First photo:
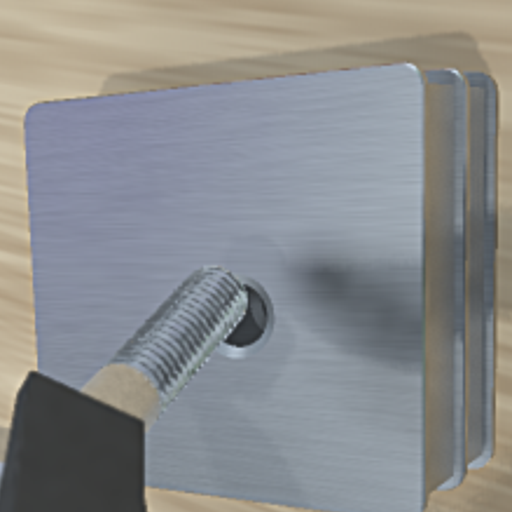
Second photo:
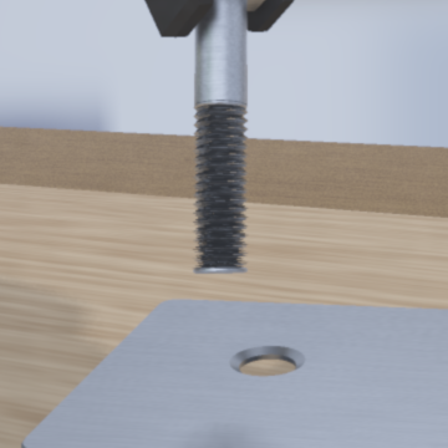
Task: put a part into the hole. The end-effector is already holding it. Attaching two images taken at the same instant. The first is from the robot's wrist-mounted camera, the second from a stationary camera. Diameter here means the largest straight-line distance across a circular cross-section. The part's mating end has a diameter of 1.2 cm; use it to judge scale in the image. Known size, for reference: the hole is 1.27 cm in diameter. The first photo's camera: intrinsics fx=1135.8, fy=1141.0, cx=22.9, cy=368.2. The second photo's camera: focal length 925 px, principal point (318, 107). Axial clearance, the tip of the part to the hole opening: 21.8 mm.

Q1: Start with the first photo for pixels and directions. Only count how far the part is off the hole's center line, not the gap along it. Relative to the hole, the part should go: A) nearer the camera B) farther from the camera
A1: B
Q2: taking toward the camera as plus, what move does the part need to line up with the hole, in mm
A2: -9.4 mm
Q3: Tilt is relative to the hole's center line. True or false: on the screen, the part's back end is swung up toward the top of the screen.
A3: False
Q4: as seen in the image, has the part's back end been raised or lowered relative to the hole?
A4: it's been lowered.
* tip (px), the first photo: (217, 294)
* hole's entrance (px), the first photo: (234, 316)
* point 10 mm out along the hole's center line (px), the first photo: (210, 322)
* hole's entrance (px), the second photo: (267, 360)
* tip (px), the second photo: (220, 272)
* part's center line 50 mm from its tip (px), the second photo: (221, 44)
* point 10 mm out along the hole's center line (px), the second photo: (266, 316)
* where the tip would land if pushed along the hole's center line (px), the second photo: (223, 371)
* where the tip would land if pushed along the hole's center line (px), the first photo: (271, 281)
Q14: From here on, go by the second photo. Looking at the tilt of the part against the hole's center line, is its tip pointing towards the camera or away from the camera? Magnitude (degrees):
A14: towards, 19°
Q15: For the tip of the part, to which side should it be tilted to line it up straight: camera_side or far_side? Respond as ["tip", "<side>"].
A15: ["tip", "far_side"]
